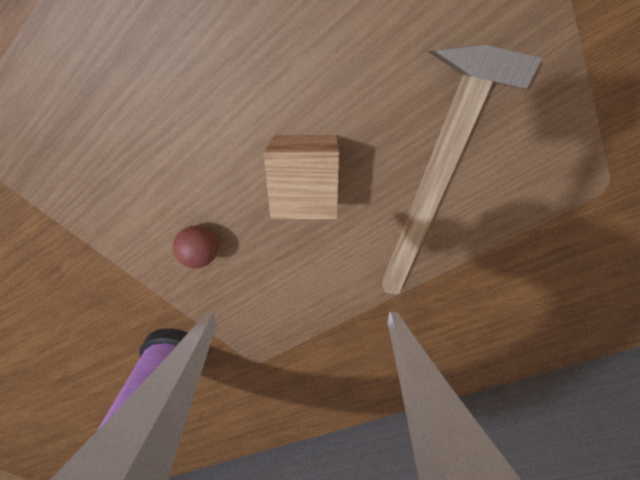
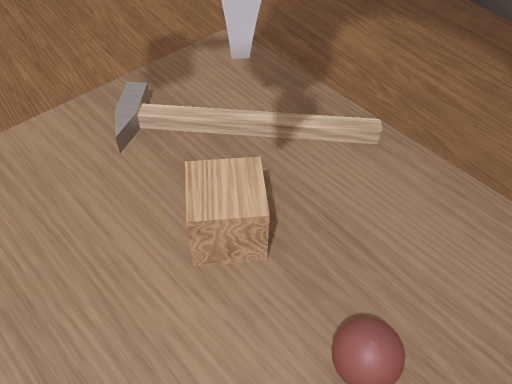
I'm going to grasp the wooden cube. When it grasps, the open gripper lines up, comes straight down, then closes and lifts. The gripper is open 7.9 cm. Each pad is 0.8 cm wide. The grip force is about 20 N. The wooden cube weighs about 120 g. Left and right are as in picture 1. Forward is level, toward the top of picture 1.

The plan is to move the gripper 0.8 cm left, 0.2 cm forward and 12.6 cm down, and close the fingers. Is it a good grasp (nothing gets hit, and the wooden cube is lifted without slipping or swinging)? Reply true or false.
false

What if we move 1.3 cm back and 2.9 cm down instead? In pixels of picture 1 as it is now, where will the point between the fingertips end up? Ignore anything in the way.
[305, 294]

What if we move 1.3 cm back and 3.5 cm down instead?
[306, 287]

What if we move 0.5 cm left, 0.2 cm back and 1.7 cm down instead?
[293, 294]

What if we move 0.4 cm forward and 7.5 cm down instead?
[308, 227]
